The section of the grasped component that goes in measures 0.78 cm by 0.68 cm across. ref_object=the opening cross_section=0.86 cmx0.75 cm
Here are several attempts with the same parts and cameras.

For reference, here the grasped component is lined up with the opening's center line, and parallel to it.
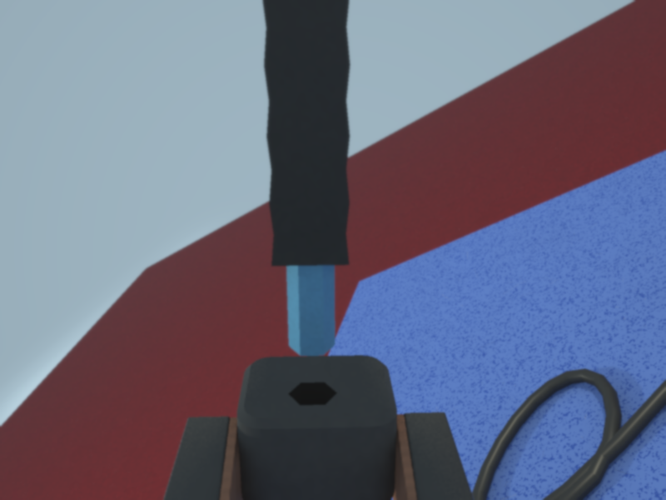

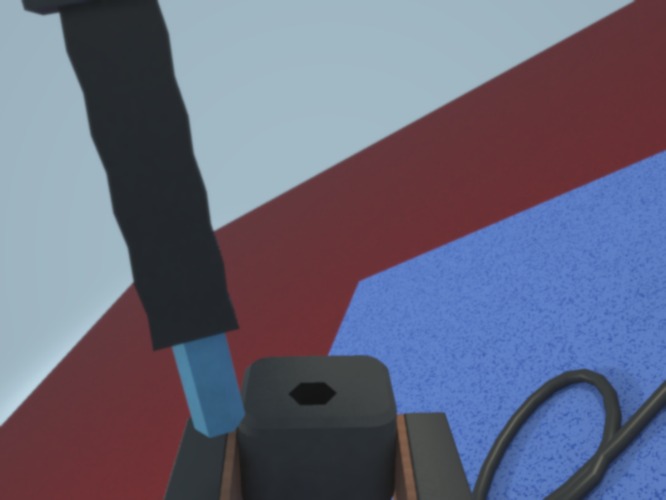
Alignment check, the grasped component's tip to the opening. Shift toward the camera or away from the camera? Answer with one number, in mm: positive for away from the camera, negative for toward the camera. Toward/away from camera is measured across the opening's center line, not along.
12.2
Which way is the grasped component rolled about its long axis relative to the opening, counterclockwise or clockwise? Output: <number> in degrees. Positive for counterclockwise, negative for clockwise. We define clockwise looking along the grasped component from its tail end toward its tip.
12
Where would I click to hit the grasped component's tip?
(220, 422)
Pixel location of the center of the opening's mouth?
(312, 393)

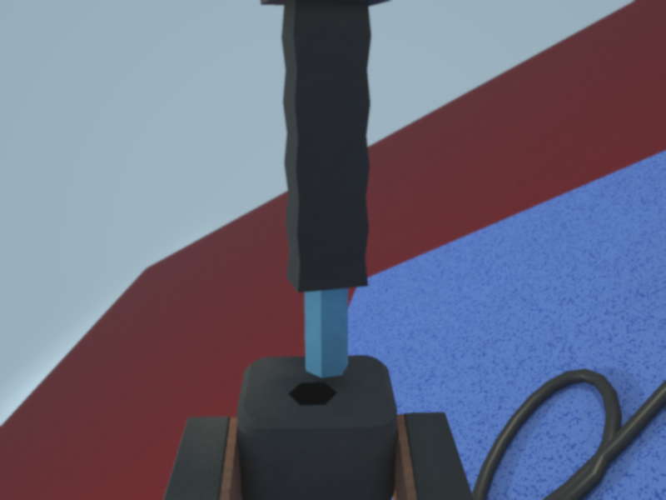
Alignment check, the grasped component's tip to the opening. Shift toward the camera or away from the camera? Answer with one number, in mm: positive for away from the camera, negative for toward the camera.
-3.9
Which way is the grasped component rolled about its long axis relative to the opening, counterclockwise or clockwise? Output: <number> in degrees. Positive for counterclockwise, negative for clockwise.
14
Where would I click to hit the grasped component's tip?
(327, 368)
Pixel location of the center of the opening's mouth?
(312, 393)

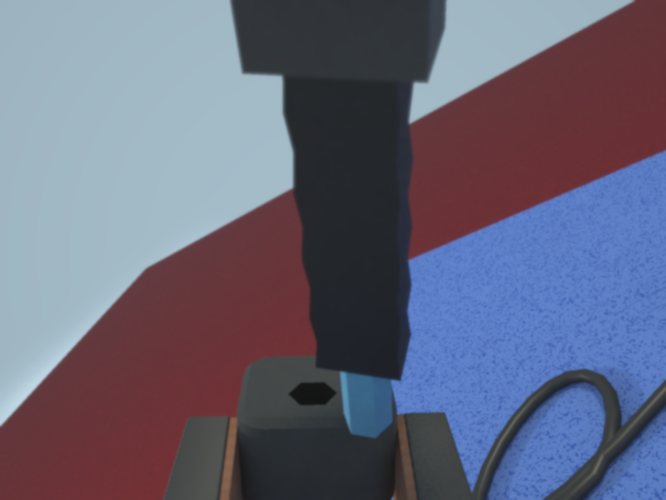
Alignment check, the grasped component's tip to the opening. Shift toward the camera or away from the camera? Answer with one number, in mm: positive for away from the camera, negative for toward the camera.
9.9
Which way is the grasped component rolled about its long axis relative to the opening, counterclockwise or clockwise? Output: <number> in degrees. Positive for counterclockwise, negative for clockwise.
-17
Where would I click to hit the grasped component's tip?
(367, 419)
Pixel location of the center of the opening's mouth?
(312, 393)

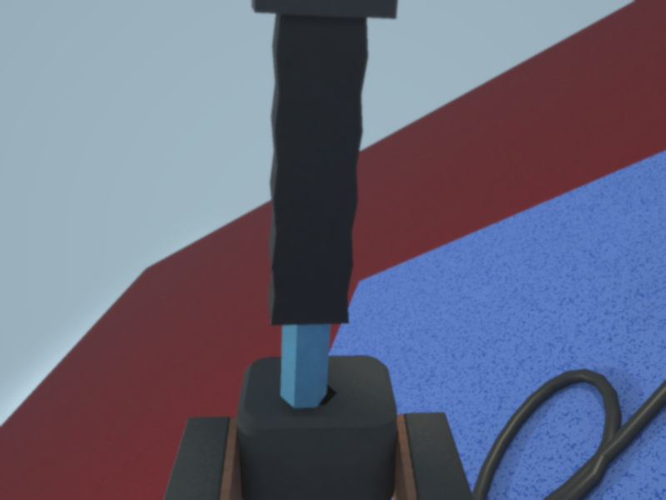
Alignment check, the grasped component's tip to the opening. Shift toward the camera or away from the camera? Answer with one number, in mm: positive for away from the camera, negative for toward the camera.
2.7
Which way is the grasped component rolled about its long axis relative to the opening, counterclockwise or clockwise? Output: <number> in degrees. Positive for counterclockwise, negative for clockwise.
7
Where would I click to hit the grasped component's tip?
(303, 396)
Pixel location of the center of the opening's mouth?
(312, 393)

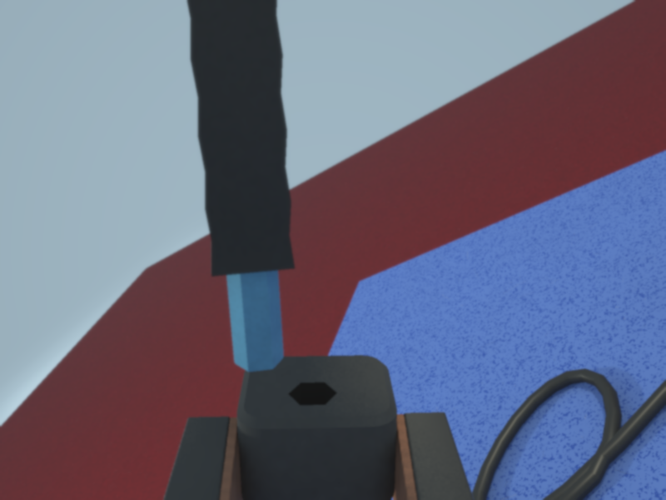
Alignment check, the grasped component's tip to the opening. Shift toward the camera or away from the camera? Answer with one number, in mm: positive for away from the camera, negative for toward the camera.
6.8
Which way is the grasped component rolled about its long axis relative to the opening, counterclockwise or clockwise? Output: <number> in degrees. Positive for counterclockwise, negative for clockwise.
9
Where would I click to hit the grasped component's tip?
(259, 361)
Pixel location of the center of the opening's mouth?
(312, 393)

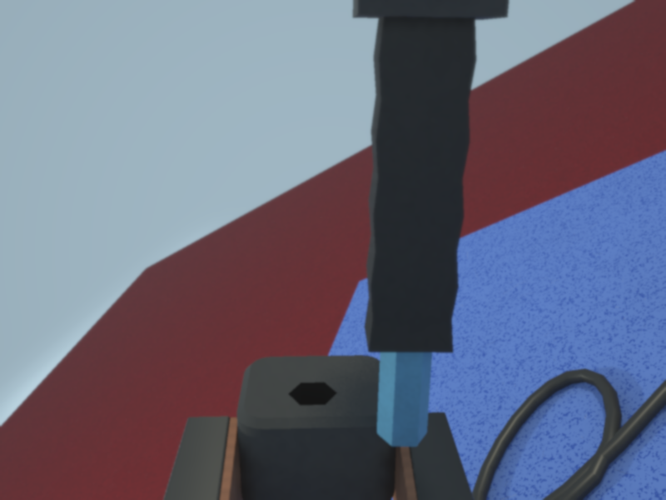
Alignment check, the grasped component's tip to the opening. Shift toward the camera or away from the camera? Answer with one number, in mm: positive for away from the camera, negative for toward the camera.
12.0
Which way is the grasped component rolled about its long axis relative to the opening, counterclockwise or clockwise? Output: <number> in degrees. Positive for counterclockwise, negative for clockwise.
-1
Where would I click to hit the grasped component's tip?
(401, 434)
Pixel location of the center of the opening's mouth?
(312, 393)

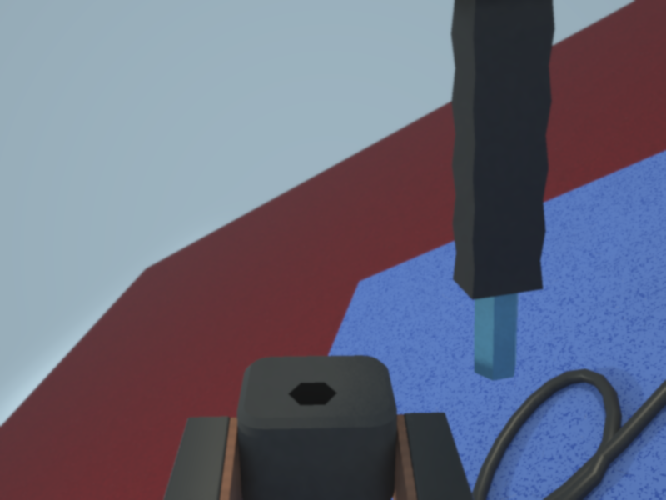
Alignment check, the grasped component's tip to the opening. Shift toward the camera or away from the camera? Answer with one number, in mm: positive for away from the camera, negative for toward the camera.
-6.0
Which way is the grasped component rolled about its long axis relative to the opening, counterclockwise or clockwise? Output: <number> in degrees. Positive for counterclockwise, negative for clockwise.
9
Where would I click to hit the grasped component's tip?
(495, 369)
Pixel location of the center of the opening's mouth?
(312, 393)
